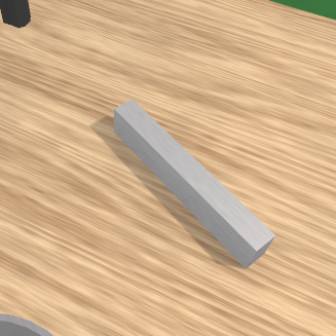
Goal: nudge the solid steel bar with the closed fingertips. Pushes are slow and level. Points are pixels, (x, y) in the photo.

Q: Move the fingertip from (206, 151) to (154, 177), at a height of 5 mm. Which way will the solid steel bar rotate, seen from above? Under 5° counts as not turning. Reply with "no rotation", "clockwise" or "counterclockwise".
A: counterclockwise
